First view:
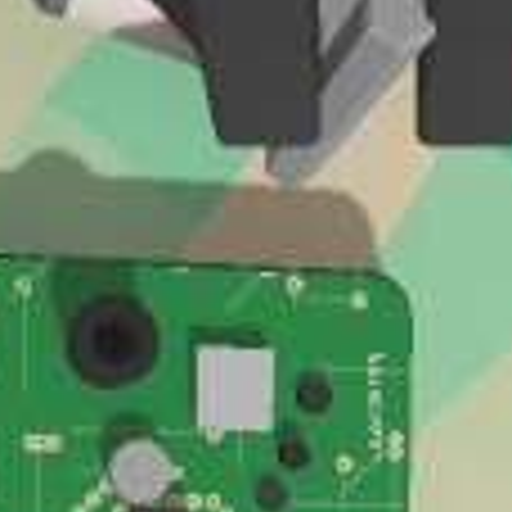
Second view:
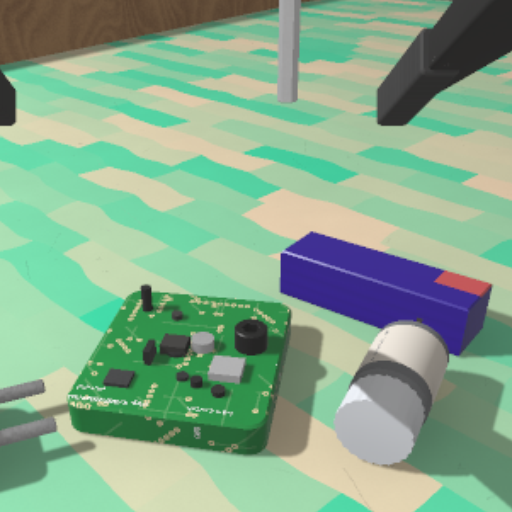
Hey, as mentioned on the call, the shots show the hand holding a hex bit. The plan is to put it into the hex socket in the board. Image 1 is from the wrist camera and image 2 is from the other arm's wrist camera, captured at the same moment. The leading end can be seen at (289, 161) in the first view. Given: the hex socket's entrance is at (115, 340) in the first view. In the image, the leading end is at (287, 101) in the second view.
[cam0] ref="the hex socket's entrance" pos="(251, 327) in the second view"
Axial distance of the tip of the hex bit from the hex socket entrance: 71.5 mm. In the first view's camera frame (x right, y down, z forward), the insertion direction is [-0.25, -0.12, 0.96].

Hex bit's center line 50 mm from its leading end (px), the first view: (371, 50)
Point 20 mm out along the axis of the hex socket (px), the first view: (141, 323)
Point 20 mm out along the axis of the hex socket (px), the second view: (251, 271)
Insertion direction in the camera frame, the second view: [0.04, 0.83, 0.56]
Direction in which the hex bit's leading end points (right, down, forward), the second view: [0.03, 0.88, 0.47]
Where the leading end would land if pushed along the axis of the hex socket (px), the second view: (278, 339)
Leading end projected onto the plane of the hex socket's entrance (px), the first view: (159, 260)
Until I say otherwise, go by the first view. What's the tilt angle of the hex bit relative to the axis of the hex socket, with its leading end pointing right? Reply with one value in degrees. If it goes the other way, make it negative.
6
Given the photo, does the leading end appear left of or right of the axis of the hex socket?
Right
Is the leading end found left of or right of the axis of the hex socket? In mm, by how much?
Right, 5.3 mm
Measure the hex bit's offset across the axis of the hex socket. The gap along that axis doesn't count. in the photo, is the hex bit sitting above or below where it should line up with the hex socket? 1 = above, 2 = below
1
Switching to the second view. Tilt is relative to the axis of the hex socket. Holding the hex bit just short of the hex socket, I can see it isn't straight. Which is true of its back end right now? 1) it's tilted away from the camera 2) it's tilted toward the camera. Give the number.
1
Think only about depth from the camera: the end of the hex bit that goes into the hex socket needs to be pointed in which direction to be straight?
Away from the camera
